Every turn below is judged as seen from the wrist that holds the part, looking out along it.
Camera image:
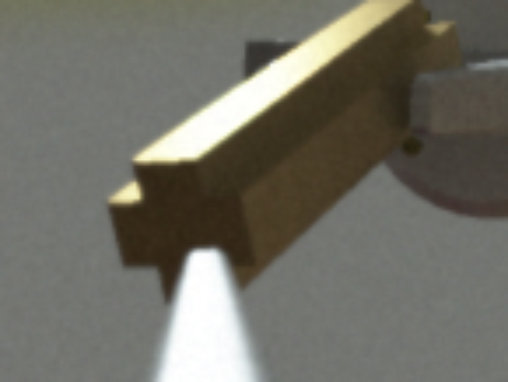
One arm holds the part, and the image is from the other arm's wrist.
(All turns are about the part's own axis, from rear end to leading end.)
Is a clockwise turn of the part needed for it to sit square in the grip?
No
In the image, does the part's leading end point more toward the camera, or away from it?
Toward
